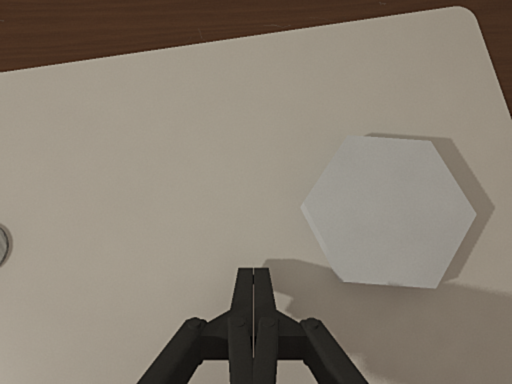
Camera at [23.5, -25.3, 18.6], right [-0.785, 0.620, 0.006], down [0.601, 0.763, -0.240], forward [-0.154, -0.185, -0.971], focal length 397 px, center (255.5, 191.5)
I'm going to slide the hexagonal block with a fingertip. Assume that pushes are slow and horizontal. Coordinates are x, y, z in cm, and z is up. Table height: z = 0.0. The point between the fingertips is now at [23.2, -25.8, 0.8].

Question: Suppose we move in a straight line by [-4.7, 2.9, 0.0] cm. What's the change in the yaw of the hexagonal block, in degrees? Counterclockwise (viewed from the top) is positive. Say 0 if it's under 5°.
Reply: 24

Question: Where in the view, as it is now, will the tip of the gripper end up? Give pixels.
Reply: [377, 263]

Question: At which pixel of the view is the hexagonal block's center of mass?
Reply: [385, 210]

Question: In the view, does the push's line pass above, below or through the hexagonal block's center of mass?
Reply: Below it
